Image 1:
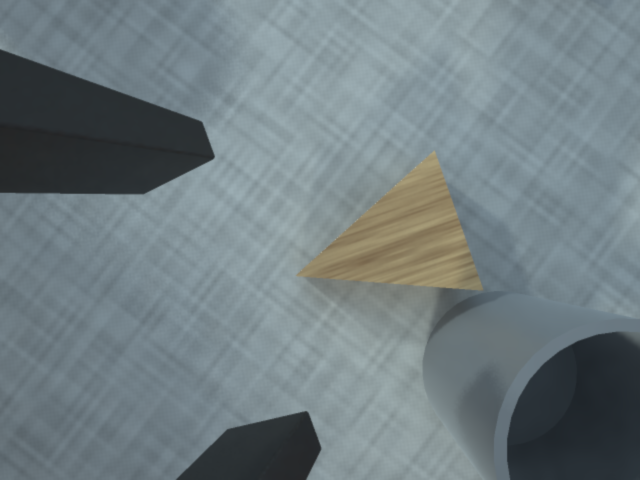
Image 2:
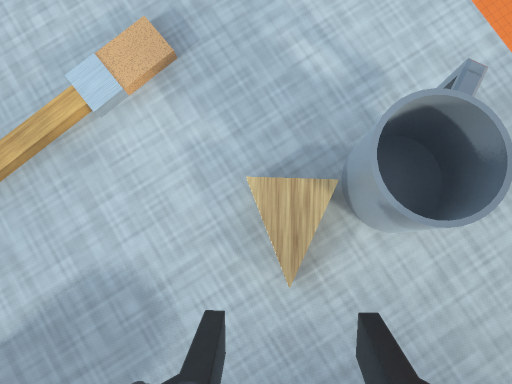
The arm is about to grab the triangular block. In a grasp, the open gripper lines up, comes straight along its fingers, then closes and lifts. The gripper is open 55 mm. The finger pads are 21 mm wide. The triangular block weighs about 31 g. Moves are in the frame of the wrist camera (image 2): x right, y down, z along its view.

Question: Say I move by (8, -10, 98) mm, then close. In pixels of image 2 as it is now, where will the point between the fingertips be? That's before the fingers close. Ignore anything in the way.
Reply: (289, 267)

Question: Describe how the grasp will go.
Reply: It's held firmly, and lifts cleanly.
